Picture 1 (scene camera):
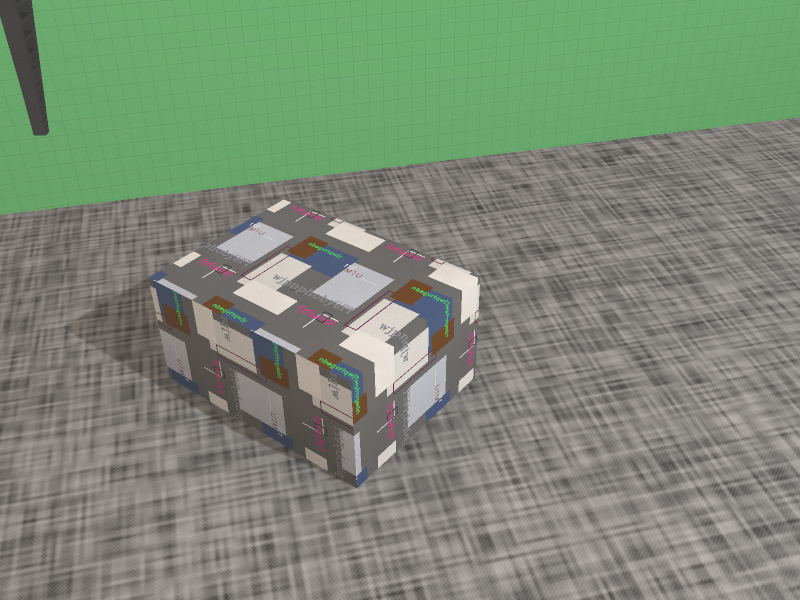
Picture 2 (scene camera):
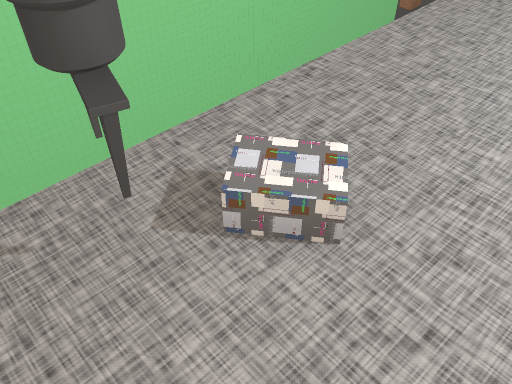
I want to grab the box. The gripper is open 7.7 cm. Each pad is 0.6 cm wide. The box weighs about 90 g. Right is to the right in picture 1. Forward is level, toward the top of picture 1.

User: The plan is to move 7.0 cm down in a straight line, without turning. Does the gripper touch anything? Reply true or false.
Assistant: true
